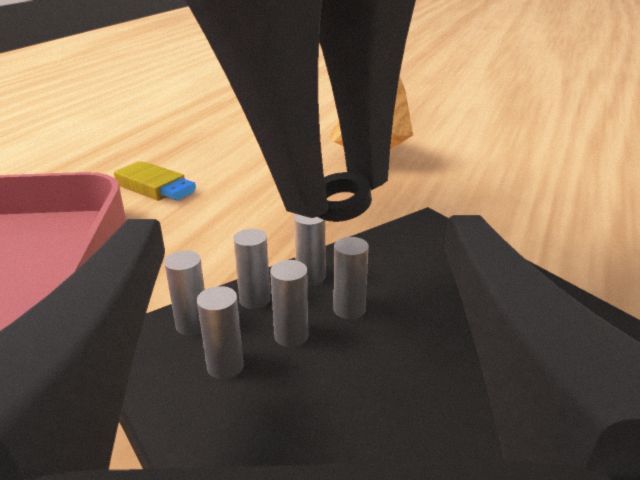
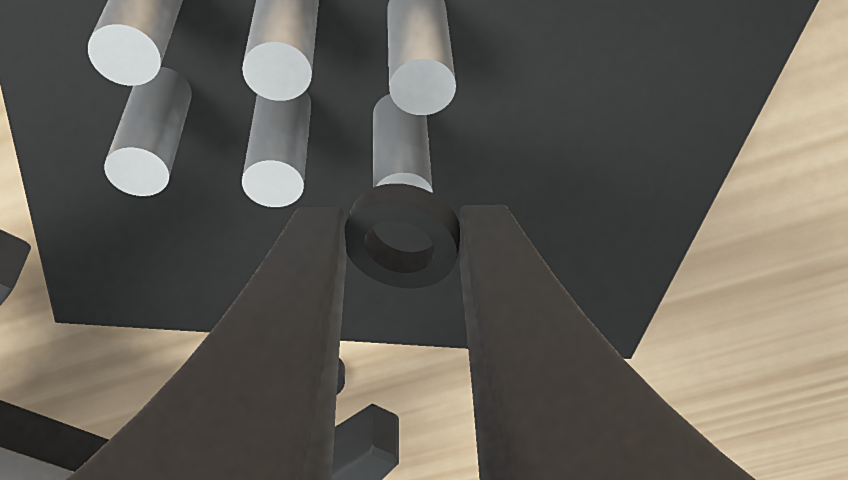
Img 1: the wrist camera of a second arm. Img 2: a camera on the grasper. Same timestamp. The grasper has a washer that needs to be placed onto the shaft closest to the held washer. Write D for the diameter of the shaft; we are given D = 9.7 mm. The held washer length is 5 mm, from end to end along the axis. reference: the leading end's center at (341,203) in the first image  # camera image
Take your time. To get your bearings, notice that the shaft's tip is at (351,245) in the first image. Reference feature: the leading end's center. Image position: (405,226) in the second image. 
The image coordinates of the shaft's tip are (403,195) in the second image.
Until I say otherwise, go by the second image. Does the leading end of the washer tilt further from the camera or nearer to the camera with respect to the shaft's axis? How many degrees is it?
1° further
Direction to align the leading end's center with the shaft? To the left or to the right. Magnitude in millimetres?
0.2 mm left
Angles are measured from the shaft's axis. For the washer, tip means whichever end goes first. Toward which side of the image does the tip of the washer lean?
Right
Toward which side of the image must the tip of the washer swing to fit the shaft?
Left
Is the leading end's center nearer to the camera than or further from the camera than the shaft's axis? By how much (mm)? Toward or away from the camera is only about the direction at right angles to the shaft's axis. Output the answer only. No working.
4.2 mm nearer
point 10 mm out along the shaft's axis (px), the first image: (352,214)
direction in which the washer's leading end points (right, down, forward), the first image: [0.18, 0.76, 0.63]
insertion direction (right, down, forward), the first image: [0.00, 0.86, 0.52]
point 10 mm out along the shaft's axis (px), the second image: (404,238)
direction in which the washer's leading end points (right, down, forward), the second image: [0.18, -0.67, 0.72]
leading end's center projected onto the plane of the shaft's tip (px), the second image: (403,175)
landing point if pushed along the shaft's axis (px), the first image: (341,239)
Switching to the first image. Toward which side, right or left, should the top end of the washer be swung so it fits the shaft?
right
